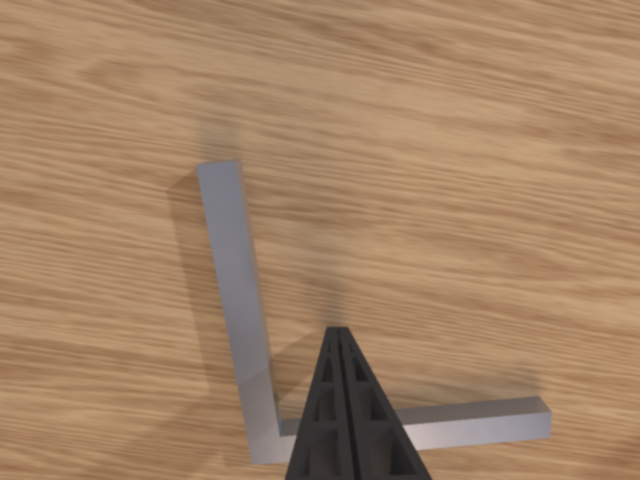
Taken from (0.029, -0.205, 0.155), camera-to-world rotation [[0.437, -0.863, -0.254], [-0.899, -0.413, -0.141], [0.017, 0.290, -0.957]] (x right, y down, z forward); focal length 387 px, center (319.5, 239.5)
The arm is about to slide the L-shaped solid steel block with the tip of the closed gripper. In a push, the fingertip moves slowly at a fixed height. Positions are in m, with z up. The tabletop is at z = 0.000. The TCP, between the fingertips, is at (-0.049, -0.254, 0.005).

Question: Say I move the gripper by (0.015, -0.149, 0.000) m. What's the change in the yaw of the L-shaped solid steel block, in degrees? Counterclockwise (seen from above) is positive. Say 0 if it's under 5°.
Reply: 0

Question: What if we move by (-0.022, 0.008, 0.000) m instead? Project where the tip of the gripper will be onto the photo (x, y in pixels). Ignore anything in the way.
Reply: (299, 370)
